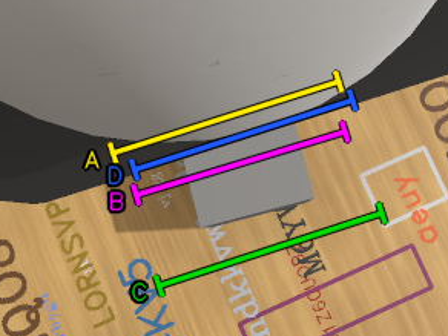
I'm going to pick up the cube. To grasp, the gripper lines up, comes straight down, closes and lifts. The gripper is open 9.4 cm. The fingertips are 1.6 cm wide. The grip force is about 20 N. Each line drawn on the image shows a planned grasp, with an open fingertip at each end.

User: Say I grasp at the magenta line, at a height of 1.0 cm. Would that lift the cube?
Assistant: Yes
